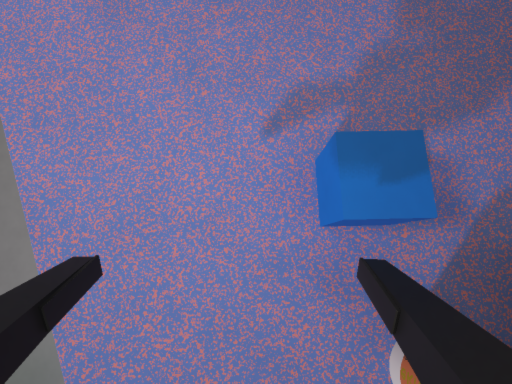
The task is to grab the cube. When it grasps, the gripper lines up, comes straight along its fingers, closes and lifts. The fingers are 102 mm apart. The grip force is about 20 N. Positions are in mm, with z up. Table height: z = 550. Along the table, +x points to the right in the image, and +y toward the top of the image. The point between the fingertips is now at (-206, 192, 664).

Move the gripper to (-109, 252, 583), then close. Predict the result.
It's held firmly, and lifts cleanly.

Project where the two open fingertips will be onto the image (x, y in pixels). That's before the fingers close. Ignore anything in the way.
(302, 175) and (435, 176)

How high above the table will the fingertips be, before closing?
33 mm
